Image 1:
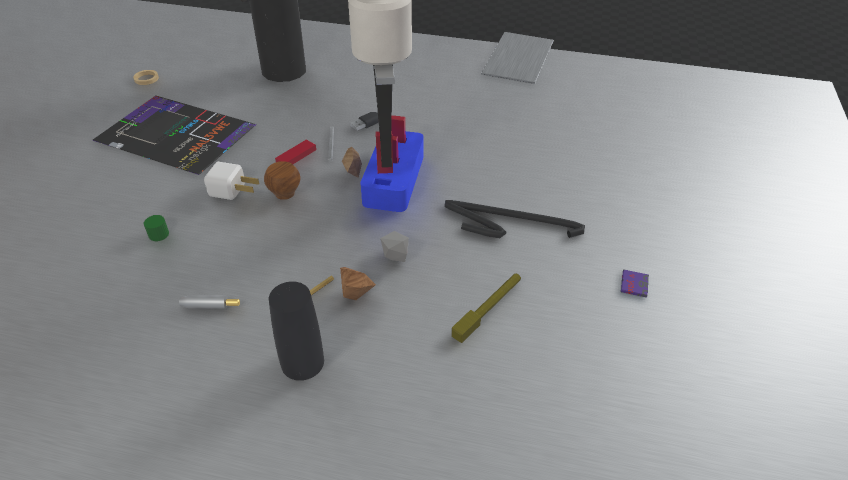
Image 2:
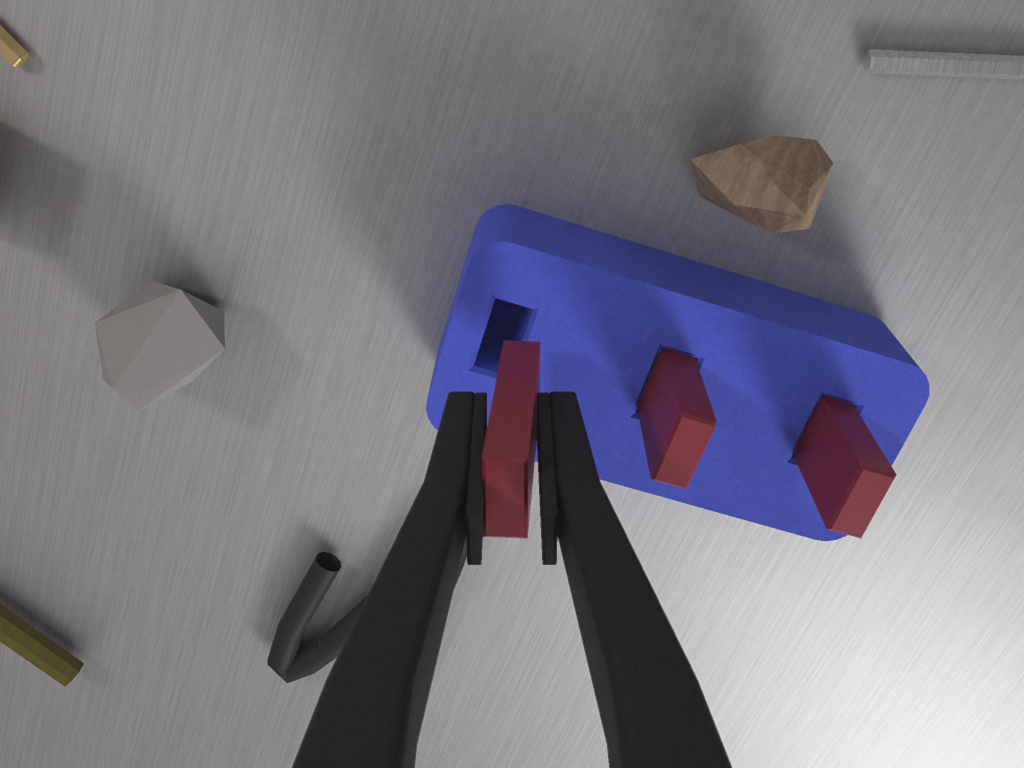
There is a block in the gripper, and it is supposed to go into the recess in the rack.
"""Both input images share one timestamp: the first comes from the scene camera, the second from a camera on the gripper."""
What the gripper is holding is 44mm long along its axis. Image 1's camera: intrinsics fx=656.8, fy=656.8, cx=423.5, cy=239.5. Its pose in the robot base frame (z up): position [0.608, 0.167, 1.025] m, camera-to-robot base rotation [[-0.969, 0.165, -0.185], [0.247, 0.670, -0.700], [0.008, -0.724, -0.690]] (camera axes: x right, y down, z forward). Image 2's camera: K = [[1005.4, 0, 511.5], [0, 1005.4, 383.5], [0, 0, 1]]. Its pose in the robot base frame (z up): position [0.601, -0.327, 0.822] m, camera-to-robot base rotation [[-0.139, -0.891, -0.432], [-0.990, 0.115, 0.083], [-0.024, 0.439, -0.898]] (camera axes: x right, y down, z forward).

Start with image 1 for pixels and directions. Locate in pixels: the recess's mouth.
(382, 181)
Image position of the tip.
(385, 171)
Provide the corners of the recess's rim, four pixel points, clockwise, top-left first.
(375, 178), (390, 180), (389, 185), (373, 183)
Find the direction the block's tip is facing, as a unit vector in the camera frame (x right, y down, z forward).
[-0.02, 0.69, 0.72]
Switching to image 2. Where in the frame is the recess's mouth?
(502, 339)
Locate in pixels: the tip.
(522, 374)
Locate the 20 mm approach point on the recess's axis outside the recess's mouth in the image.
(499, 384)
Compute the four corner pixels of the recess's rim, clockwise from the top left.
(495, 299), (533, 310), (510, 378), (473, 367)
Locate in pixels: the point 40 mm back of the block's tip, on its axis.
(506, 486)
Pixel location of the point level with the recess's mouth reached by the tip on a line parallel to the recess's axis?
(522, 355)
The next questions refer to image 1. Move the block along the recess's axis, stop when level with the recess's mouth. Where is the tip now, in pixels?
(385, 178)
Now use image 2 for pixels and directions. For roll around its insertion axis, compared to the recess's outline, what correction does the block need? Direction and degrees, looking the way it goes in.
Clockwise 17°
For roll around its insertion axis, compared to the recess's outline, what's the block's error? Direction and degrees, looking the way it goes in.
Counterclockwise 17°
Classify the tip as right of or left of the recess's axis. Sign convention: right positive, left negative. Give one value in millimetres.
4.1
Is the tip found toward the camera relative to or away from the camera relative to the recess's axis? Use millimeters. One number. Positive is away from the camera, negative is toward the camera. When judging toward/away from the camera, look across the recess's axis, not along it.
3.2
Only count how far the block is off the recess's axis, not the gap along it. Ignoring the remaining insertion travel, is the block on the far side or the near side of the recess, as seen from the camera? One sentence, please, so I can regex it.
It is on the far side.
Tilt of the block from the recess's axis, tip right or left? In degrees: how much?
Right, 3°
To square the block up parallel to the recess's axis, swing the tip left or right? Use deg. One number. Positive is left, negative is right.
3
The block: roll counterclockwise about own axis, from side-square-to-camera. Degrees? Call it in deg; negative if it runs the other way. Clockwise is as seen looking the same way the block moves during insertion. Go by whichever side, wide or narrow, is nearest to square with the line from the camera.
7
